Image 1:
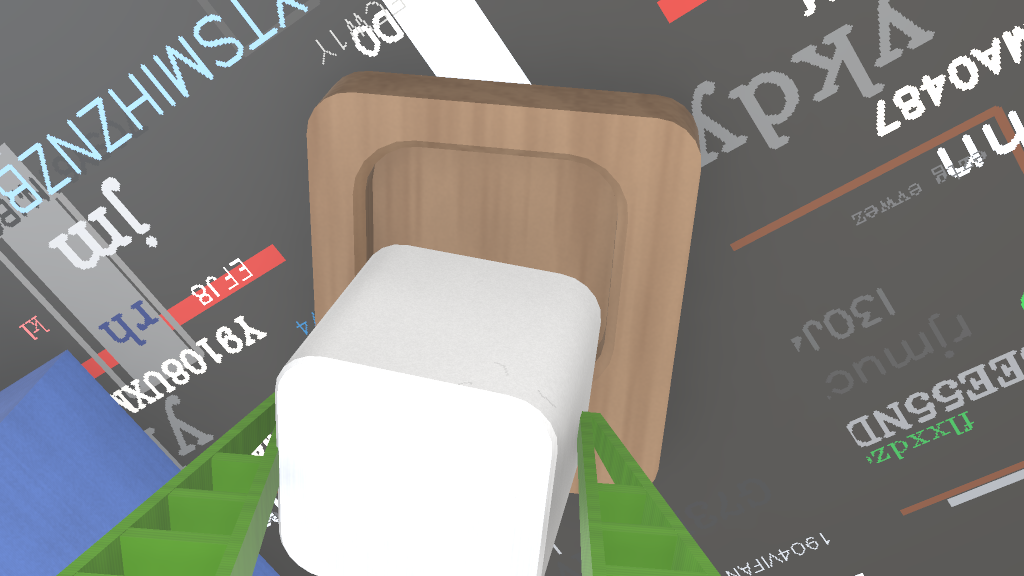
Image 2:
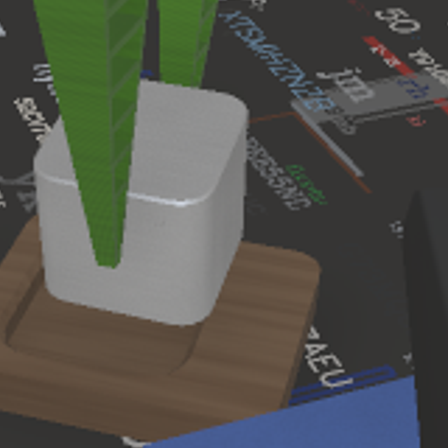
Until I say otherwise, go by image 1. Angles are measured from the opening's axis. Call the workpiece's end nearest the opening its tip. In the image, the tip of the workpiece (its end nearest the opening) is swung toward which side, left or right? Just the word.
right

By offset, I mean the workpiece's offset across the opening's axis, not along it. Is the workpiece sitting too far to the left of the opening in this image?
No

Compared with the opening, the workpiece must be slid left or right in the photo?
Left

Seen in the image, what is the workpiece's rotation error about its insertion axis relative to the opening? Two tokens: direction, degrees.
clockwise 2

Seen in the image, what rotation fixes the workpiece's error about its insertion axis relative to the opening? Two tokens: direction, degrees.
anticlockwise 2

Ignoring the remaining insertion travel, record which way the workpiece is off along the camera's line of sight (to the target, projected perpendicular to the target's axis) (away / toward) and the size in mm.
Away, 9.3 mm

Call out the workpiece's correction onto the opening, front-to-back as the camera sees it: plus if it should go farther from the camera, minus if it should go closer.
-9.3 mm

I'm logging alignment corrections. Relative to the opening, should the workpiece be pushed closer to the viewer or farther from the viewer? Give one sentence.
It should be pushed closer to the viewer.
